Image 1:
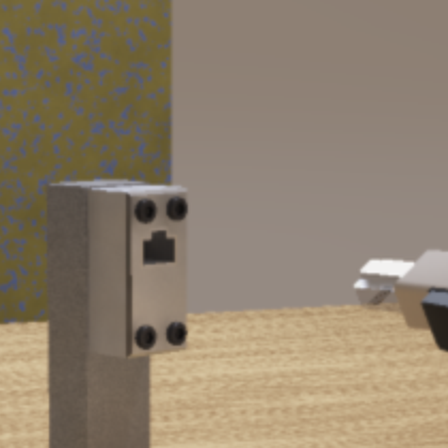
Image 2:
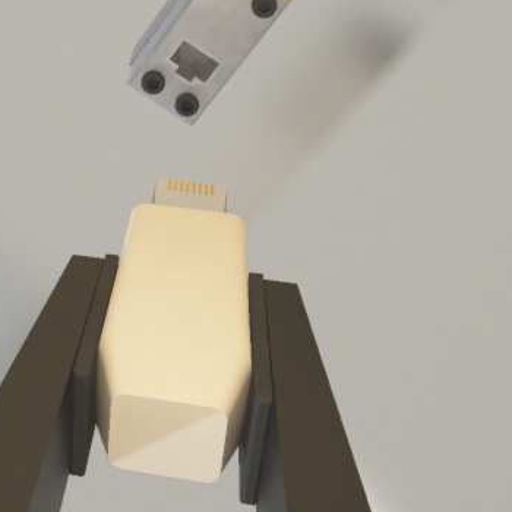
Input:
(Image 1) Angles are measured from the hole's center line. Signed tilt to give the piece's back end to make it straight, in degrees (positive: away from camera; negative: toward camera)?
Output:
-2°
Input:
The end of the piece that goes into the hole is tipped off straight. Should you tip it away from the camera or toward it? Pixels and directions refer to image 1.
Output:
away
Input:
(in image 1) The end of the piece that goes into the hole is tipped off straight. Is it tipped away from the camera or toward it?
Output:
toward
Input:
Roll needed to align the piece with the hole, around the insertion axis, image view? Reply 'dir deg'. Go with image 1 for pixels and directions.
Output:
cw 30
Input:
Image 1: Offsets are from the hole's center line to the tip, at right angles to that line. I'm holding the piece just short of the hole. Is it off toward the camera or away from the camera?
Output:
It's off away from the camera.
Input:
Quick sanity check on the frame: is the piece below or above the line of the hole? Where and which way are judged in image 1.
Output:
Below
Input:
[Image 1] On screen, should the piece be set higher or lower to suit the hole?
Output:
higher
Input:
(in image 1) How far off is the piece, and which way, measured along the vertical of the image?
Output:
3 mm toward the bottom
